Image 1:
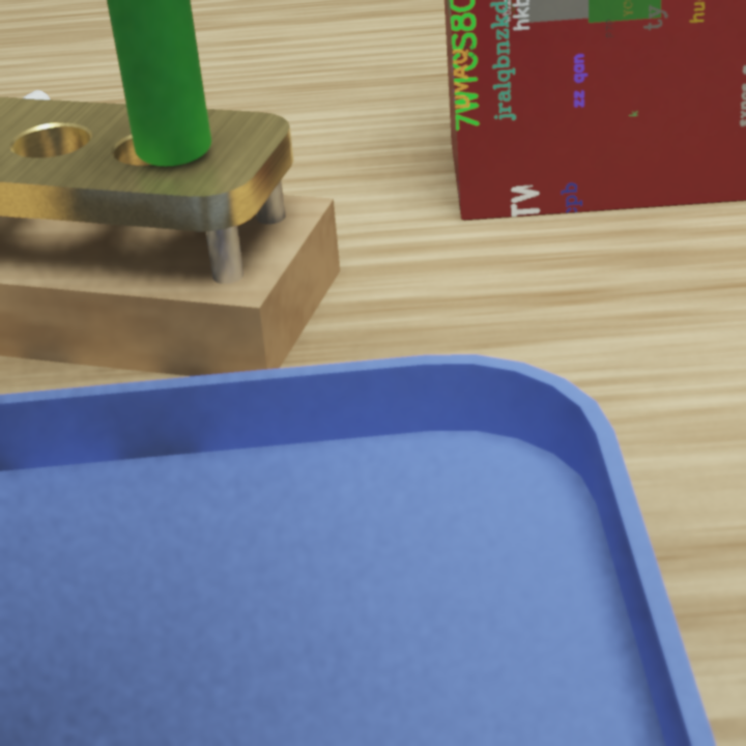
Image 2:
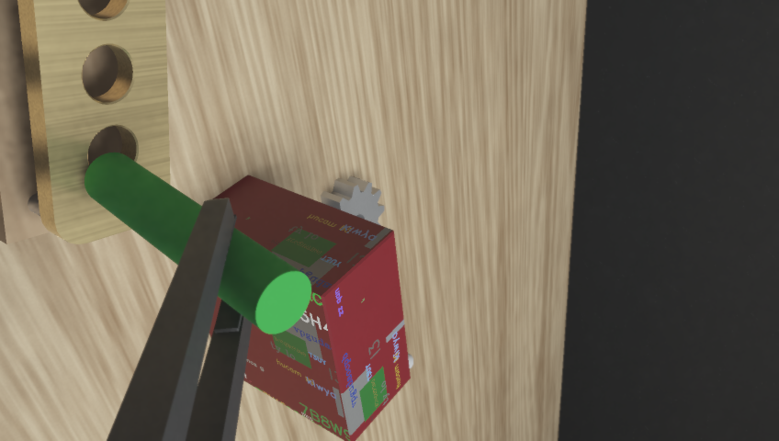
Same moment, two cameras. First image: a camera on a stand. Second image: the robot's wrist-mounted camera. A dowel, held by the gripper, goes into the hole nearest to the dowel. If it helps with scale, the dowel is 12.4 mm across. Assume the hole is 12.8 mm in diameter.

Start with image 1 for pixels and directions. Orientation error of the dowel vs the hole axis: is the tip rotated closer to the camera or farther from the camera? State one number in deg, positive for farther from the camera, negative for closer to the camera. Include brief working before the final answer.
If it were straight, the dowel would be seen about 66° from end-on
It's seen about 58° from end-on
Its rear end leans 66 - 58 = 8° closer to the camera, so its tip points farther from the camera
So: 8

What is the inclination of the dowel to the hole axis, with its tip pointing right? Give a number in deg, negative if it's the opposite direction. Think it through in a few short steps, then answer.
Tip at (173, 144)
20 mm back along its center line: (154, 32)
If it were straight, that would be at (154, 24)
The difference has a component of 2.0 px left
At about 6.59 px/mm, that's 2.0 / 6.59 = 0.3 mm
Its rear end leans asin(0.3 / 20) = 1° that way, so its tip points right
So: 1

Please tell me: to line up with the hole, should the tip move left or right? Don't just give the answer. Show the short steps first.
Tip at (173, 144), hole at (152, 146)
Gap along the axis ≈ 2.0 mm
Pushed straight in, it lands at (174, 155)
Its miss has a component of 20.3 px right
Scale that way ≈ 6.23 px/mm
Offset = 20.3 / 6.23 = 3.3 mm
So: left

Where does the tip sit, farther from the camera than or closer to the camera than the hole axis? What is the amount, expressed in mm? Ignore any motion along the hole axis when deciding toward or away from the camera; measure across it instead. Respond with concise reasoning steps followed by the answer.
Image 1: tip at (173, 144), hole at (152, 146)
Image 2: tip at (110, 177), hole at (113, 153)
Let g be the gap along the axis, d the offset away from image 1's camera, and s the offset to the right in image 1
s ≈ 3.3 mm
In image 1 it looks 0.0 mm out along the axis: 0.91 g + 0.41 d = 0.0
In image 2 it looks 5.5 mm across the axis (down is positive): -0.84 d + 0.54 s = 5.5
Solving: g = 2.0 mm, d = -4.4 mm
So: closer, 4.4 mm
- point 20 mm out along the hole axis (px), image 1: (134, 29)
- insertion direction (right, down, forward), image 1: [0.07, 0.84, 0.54]
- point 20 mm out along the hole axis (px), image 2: (169, 176)
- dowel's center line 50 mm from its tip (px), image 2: (235, 268)
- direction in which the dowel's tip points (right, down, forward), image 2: [-0.70, -0.38, 0.60]
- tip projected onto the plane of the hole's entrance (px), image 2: (105, 175)

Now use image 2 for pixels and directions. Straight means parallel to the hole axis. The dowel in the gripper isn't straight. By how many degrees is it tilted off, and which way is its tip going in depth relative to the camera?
5°, tip away from the camera

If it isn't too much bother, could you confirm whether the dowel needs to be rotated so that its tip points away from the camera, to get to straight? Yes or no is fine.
No
